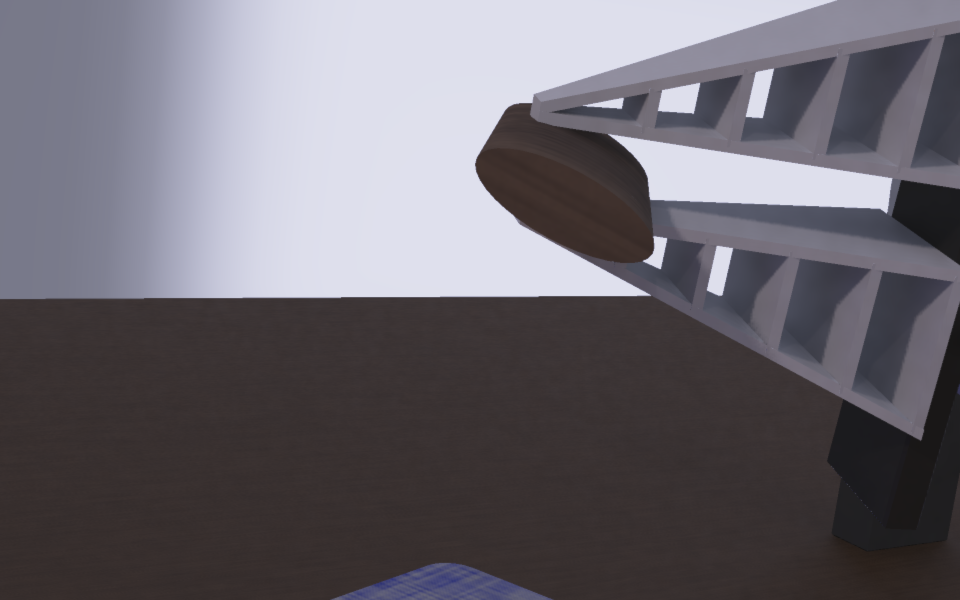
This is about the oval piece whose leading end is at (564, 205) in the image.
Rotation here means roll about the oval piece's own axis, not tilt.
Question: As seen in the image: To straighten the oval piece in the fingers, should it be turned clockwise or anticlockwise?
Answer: Anticlockwise
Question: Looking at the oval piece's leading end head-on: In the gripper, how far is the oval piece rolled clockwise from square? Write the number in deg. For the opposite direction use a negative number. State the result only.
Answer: 18
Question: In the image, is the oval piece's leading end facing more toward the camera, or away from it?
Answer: Toward
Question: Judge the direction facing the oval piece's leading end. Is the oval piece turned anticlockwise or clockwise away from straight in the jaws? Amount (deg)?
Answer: Clockwise, 18 degrees
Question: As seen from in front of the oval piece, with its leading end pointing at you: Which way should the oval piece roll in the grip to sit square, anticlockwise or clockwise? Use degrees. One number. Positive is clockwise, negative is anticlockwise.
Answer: -18
